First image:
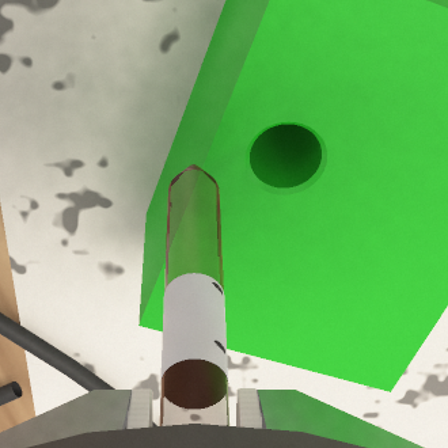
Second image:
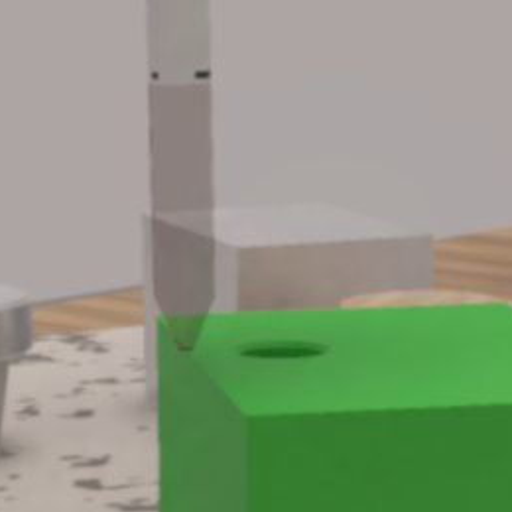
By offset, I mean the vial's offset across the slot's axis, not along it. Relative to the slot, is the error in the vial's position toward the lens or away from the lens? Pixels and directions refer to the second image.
Toward the lens
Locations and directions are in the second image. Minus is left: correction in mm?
13.0 mm
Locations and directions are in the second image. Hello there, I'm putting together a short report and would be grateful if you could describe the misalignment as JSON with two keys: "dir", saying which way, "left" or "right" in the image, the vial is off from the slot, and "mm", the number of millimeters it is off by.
{"dir": "left", "mm": 13.0}
